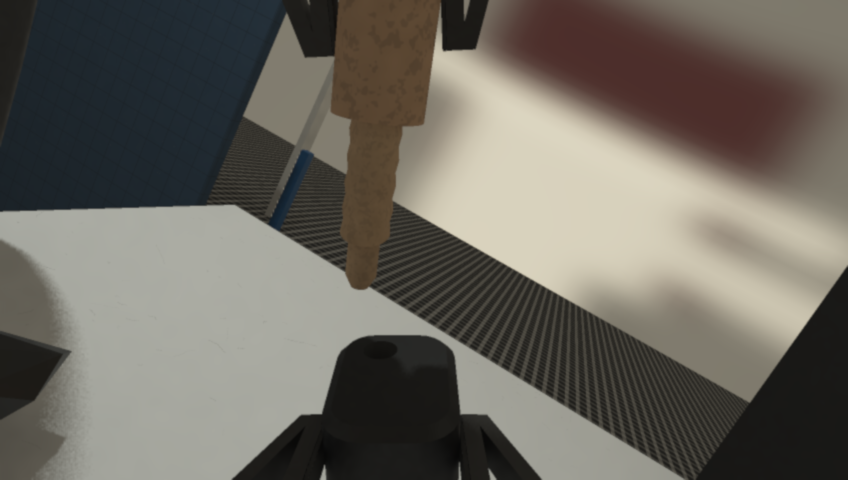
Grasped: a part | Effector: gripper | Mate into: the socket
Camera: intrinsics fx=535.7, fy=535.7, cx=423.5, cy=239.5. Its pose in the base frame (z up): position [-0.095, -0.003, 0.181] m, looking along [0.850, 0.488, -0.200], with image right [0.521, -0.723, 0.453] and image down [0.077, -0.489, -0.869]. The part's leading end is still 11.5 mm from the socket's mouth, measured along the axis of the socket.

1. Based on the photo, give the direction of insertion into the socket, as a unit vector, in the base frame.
[0.36, -0.29, -0.88]
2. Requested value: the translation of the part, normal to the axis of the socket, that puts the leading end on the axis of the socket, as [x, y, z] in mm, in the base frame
[0.0, -4.1, 1.4]
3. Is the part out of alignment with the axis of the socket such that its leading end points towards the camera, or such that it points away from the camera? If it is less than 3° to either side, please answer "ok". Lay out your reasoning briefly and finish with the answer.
If it were straight, the part would be seen about 65° from end-on
It's seen about 64° from end-on
Its back end leans 65 - 64 = 1° towards the camera, so its leading end points away from the camera
Answer: ok
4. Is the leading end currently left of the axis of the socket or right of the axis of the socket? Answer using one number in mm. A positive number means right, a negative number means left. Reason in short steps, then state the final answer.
Leading end at (359, 285), socket at (380, 349)
Gap along the axis ≈ 11.5 mm
Pushed straight in, it lands at (362, 342)
Its miss has a component of 18.1 px left
Scale that way ≈ 5.49 px/mm
Offset = 18.1 / 5.49 = 3.3 mm
Answer: -3.3
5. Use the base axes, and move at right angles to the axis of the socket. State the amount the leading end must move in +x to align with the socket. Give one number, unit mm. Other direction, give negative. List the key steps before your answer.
Move right ≈ 3.3 mm, along [0.60, -0.65, 0.46]
Move away from the camera ≈ -2.8 mm, along [0.71, 0.70, 0.06]
x: 3.3 × 0.6 + -2.8 × 0.71 = 0.0 mm
Answer: 0.0
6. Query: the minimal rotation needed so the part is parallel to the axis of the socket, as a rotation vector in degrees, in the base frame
[-6, -5, -1]
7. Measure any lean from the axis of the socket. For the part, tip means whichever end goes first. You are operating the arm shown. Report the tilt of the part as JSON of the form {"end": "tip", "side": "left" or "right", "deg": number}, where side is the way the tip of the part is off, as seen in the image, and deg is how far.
{"end": "tip", "side": "left", "deg": 8}
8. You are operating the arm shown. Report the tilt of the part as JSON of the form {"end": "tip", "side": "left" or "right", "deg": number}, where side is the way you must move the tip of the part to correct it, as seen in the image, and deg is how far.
{"end": "tip", "side": "right", "deg": 8}
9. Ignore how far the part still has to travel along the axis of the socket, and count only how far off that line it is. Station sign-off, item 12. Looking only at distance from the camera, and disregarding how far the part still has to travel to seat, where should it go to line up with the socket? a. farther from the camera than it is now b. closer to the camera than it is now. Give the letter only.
b
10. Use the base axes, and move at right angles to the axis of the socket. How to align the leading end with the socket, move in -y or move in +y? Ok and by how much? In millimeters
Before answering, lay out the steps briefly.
Move right ≈ 3.3 mm, along [0.60, -0.65, 0.46]
Move away from the camera ≈ -2.8 mm, along [0.71, 0.70, 0.06]
y: 3.3 × -0.65 + -2.8 × 0.7 = -4.1 mm
Answer: -y, 4.1 mm
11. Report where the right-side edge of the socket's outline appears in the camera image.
(397, 348)
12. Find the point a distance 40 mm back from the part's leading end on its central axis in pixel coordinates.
(384, 49)
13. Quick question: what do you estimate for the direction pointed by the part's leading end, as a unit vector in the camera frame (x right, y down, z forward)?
[-0.14, 0.93, 0.35]
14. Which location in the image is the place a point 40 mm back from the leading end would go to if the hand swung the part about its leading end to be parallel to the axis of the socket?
(348, 47)
